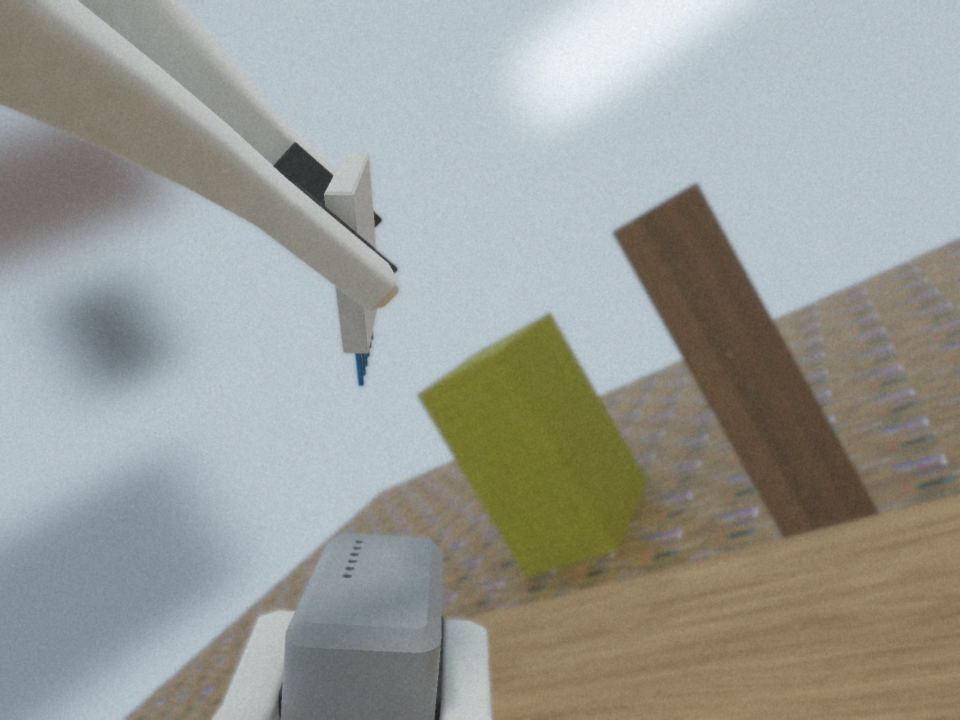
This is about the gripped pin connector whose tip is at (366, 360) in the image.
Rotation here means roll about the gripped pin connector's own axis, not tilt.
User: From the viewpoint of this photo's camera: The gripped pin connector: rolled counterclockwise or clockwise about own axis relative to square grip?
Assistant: clockwise

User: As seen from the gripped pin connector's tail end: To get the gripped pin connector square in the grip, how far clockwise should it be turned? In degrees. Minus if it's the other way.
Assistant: -12.3

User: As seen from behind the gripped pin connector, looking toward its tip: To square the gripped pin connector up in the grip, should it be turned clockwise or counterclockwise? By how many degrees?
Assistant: 12.3° counterclockwise
